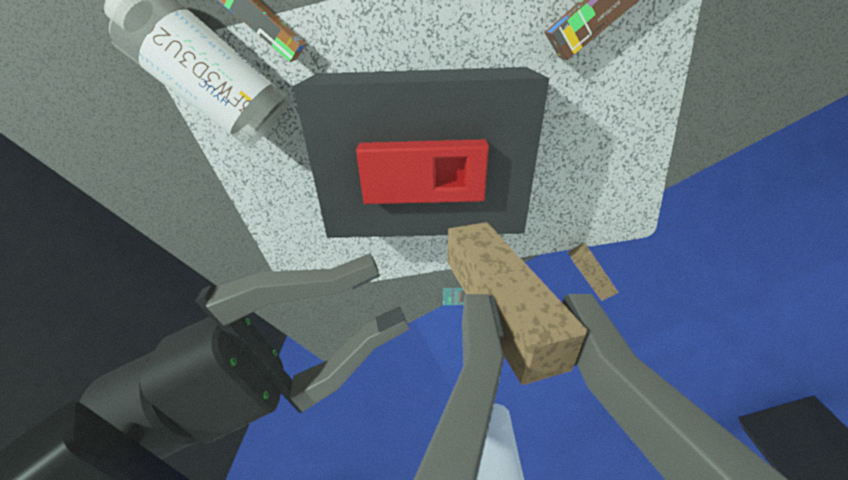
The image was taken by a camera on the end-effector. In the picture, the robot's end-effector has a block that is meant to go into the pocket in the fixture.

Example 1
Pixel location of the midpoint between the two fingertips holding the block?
(525, 309)
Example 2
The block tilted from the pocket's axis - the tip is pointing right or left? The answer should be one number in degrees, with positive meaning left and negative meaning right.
17
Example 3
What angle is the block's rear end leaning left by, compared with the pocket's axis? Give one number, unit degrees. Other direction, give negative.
-17
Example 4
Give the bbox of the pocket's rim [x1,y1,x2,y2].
[435, 158, 467, 188]
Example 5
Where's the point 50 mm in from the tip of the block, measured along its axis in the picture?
(515, 307)
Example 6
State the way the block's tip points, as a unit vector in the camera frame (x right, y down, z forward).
[-0.29, -0.52, 0.81]
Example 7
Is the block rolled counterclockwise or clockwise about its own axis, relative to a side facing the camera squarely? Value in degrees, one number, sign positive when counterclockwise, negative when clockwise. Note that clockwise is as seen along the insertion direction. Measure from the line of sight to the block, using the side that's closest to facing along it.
-34
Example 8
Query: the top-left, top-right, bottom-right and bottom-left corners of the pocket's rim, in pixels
(435, 159), (467, 158), (466, 188), (435, 188)
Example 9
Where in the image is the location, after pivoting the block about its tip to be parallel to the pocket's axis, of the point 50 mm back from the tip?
(479, 313)
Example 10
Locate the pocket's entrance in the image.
(451, 174)
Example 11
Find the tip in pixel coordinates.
(466, 241)
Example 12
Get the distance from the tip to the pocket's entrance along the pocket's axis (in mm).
91.8 mm
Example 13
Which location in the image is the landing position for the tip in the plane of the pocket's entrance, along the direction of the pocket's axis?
(453, 173)
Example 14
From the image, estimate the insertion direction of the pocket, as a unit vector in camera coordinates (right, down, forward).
[0.00, -0.55, 0.83]
